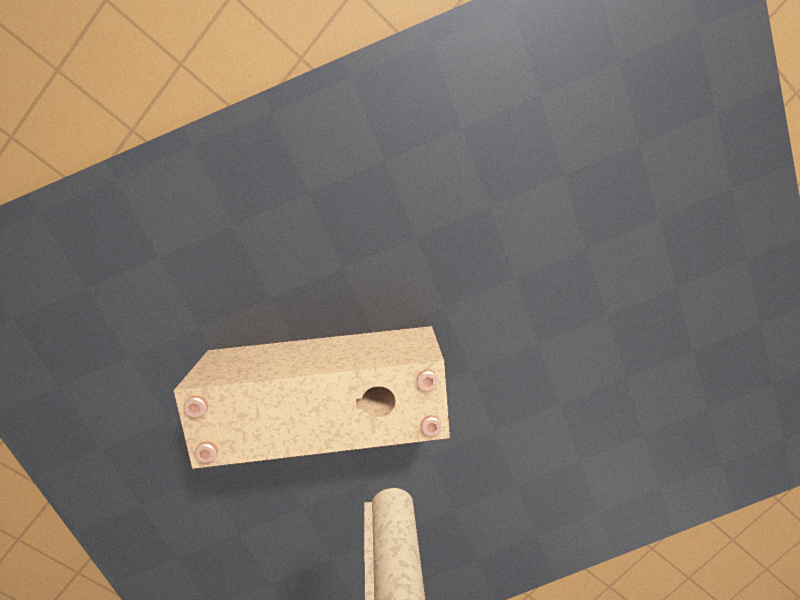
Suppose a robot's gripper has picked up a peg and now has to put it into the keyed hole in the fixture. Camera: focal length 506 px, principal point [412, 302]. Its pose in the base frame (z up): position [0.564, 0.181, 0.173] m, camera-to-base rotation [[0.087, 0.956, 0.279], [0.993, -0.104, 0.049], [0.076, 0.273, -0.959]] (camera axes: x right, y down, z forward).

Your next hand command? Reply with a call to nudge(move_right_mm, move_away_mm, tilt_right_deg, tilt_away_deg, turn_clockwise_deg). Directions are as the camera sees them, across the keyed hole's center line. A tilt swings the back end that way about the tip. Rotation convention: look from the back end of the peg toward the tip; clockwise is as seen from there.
nudge(-2.5, -1.8, -1, -5, -4)
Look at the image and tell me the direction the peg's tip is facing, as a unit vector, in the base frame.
[-0.09, -0.01, -1.00]
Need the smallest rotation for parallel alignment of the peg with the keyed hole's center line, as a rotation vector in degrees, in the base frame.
[0, -5, 0]
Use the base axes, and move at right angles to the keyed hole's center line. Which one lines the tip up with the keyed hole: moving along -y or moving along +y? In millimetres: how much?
2 mm -y
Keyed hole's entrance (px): [378, 402]
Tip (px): [392, 503]
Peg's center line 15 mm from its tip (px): [396, 559]
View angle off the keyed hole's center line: 27.0 deg
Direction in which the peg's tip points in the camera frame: [-0.09, -0.35, 0.93]
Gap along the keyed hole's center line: 45 mm
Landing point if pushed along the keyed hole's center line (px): [386, 407]
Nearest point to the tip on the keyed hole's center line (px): [380, 496]
